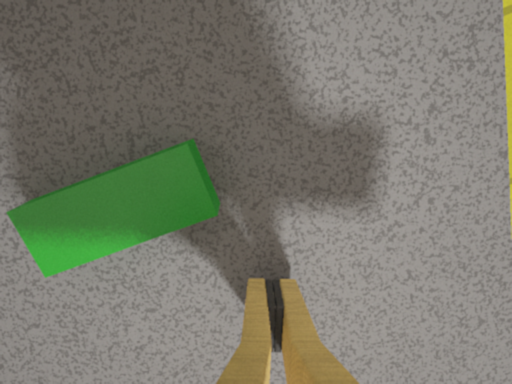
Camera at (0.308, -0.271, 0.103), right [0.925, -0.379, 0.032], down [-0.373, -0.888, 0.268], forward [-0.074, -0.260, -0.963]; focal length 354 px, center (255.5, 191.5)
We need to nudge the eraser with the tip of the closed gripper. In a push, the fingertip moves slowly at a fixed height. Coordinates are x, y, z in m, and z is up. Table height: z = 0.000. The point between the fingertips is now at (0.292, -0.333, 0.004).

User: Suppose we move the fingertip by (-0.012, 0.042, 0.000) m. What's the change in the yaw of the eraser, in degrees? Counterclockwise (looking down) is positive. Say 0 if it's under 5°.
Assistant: 28
